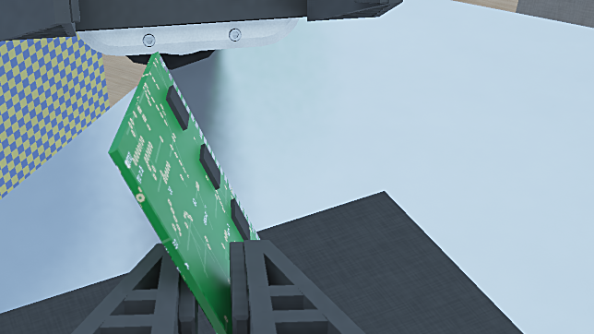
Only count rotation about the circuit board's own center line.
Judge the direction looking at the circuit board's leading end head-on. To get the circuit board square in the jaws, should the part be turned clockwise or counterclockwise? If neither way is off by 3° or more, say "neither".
counterclockwise

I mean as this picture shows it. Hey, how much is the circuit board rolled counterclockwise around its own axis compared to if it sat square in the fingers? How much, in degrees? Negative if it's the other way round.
26

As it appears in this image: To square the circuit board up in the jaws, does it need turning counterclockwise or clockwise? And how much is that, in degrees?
clockwise, 26°
